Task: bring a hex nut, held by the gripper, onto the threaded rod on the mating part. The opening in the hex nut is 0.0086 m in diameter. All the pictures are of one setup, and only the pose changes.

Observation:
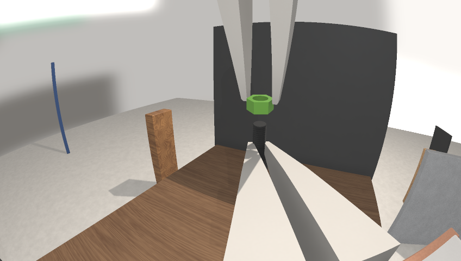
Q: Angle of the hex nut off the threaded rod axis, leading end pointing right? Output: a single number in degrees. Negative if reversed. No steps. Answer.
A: 0

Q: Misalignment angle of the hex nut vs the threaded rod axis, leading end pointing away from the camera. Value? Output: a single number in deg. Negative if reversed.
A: 0

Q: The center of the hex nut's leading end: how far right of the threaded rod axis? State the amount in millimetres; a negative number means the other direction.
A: 0.0

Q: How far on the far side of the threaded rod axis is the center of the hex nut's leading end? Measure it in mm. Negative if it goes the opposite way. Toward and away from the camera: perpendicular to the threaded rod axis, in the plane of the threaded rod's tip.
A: 0.0

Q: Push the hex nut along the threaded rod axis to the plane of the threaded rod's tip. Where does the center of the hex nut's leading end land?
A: (259, 123)

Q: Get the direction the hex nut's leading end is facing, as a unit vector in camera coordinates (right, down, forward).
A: [0.04, 0.88, 0.47]

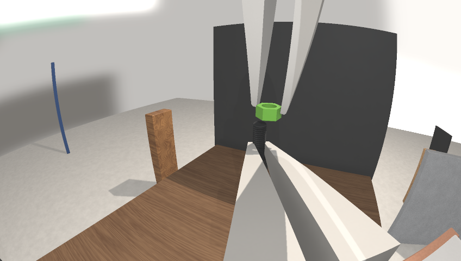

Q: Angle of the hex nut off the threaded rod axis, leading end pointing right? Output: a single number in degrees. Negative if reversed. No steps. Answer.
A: -2

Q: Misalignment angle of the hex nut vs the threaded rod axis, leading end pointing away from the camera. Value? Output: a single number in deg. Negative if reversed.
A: -5

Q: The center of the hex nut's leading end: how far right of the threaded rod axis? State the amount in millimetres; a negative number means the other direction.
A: 4.8

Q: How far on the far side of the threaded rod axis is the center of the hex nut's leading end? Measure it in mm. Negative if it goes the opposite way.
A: 2.3

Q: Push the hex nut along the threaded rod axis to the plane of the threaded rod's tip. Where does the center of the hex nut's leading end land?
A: (268, 122)

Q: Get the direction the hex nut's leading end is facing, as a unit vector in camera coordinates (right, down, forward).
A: [0.00, 0.92, 0.39]

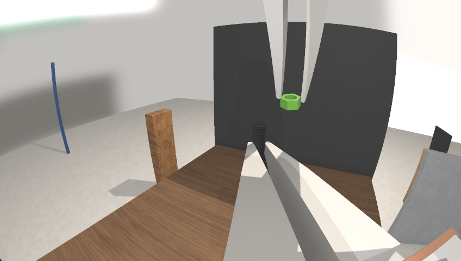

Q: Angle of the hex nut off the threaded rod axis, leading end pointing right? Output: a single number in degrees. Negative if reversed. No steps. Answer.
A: 5

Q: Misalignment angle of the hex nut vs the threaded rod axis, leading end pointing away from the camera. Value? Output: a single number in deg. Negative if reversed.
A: 3

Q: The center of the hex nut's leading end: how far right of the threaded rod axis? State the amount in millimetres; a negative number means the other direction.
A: 18.6

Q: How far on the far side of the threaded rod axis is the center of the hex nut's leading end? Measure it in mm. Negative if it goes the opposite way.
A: 29.2

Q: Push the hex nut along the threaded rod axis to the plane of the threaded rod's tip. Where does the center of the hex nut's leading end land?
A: (290, 107)

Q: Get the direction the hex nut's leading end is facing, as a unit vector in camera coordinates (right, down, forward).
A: [0.13, 0.86, 0.50]

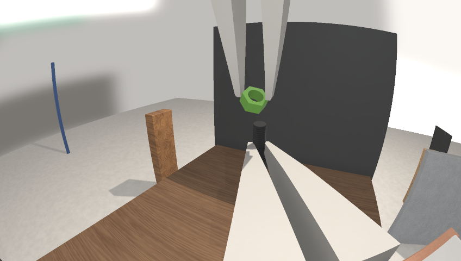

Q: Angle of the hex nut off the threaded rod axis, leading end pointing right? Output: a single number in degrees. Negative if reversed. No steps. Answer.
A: -16

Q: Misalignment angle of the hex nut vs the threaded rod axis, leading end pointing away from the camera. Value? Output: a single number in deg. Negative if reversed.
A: 26

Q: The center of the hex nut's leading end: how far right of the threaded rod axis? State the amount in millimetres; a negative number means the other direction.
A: -4.3

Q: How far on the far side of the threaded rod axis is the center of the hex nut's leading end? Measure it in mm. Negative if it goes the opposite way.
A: 2.1

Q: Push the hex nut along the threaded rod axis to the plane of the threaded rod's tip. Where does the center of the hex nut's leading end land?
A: (252, 121)

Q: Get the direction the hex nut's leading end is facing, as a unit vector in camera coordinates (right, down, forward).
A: [-0.18, 0.55, 0.81]

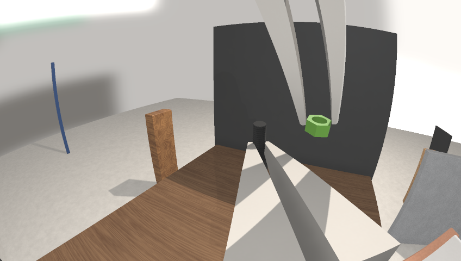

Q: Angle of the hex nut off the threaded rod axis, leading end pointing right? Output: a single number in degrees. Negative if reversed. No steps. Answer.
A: -2

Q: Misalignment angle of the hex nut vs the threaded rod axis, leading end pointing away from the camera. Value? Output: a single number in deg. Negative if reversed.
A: 0

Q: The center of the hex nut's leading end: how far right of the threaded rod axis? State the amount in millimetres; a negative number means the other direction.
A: 32.4

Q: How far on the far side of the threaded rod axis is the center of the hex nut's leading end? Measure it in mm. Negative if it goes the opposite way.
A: -2.2

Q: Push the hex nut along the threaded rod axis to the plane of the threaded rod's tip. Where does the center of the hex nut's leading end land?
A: (317, 131)

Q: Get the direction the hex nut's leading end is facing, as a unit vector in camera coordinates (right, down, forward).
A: [0.02, 0.88, 0.48]

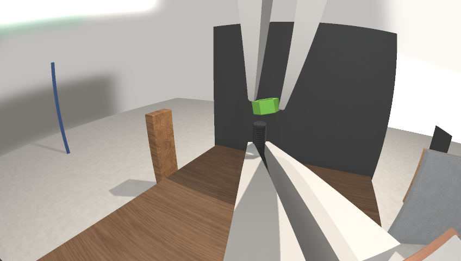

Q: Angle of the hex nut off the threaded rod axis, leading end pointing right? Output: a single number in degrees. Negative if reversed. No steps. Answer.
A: 11

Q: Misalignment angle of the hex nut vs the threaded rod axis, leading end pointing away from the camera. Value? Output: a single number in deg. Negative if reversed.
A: -14

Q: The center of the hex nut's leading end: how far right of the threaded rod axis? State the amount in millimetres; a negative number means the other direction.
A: 3.9

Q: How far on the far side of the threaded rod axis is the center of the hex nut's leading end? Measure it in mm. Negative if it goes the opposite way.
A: -1.2

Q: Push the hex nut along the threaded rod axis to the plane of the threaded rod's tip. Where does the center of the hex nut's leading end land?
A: (266, 124)

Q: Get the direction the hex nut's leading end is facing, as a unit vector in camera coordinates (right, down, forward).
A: [0.19, 0.96, 0.21]

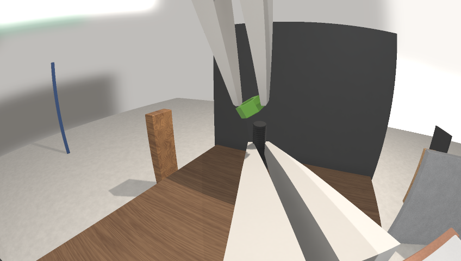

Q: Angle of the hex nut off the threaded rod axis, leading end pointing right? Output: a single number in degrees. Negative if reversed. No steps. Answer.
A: 31

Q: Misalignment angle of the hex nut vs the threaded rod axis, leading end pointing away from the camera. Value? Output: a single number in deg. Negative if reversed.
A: -10

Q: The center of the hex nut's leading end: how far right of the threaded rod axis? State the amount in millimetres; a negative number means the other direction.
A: -3.7

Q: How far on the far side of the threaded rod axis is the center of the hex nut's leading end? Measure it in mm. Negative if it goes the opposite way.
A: 0.0

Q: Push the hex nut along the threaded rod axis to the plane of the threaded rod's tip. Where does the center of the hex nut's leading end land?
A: (253, 123)

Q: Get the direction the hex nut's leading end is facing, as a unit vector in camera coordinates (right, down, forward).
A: [0.52, 0.83, 0.20]
